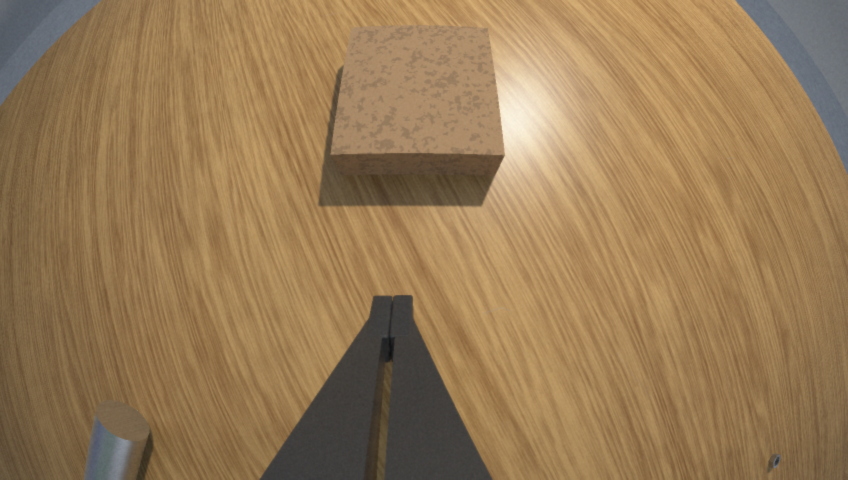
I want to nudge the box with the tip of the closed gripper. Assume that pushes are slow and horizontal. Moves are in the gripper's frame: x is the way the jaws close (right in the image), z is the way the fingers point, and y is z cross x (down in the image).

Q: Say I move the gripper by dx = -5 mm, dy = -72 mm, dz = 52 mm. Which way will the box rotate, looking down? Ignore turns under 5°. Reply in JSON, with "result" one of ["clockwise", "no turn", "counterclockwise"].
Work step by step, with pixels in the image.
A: The push goes from (393, 307) to (382, 111).
In the image, it goes mostly up.
The center of mass is at (418, 92).
The push's line passes left of the center of mass.
Pushing up, left of the center of mass, turns it clockwise.
Answer: {"result": "clockwise"}
